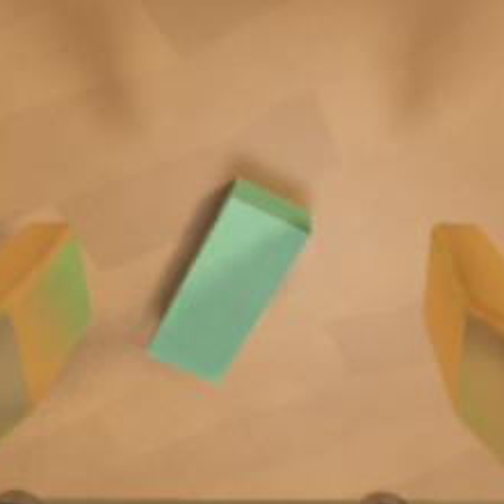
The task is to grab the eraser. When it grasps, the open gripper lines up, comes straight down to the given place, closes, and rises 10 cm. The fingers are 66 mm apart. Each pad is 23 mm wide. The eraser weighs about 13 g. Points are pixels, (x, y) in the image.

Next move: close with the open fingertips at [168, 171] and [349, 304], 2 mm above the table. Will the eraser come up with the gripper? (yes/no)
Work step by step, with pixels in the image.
Way in: clear.
The fingers overlap it by 10 mm from their tips.
Width at the pads: 25 mm
Once gripped, the pads press on it head-on.
Weight: about 13 g
Center of mass: [227, 283], 16 mm horizontally from the middle of where it's gripped
The pads can hold that.
Answer: yes
